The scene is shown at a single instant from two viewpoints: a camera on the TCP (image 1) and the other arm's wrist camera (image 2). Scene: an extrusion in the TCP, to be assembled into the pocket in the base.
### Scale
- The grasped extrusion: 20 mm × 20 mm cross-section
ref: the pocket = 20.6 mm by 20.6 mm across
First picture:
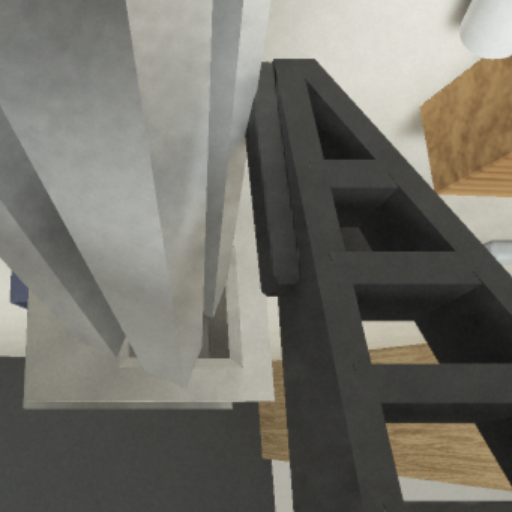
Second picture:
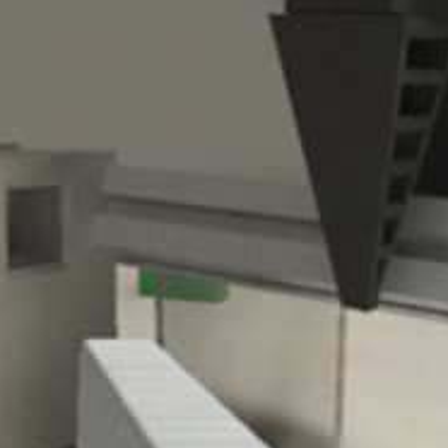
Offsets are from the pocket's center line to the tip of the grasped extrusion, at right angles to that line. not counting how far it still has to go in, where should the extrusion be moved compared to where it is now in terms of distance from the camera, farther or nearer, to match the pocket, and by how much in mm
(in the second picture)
nearer, 7.3 mm
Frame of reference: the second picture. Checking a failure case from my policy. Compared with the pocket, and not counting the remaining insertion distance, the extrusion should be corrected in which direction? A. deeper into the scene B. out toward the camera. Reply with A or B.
B
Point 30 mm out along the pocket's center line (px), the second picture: (136, 237)
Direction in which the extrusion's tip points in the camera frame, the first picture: [0.12, 0.41, 0.90]
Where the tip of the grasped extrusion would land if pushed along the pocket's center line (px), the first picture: (140, 321)
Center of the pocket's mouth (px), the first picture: (179, 304)
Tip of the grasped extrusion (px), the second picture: (114, 215)
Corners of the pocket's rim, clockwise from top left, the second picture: (11, 189), (67, 184), (68, 262), (12, 272)
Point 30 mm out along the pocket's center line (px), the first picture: (213, 276)
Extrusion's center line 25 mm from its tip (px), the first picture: (142, 270)
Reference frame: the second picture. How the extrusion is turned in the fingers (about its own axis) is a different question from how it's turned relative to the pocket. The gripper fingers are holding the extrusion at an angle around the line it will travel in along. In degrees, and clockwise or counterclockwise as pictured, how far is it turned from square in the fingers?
24 degrees, clockwise
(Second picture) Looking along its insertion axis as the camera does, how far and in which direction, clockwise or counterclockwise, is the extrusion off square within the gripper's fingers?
It's 24° clockwise off square in the fingers.
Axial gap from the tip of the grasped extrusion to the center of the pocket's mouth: 17.4 mm
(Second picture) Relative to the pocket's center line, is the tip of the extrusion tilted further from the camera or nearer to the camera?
Nearer
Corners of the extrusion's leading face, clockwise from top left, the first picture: (123, 238), (227, 278), (185, 388), (78, 340)
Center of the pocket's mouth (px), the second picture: (40, 227)
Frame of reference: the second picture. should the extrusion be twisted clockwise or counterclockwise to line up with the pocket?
counterclockwise
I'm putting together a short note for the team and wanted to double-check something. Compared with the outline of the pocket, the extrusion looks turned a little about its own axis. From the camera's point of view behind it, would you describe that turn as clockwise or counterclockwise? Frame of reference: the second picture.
Clockwise
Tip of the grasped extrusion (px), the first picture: (153, 309)
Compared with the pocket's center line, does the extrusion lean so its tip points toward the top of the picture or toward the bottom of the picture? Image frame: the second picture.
Up
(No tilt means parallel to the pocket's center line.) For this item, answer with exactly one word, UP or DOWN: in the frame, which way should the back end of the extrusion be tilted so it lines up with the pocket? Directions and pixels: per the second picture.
UP
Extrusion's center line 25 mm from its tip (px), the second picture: (213, 229)
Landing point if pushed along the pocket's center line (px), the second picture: (61, 210)
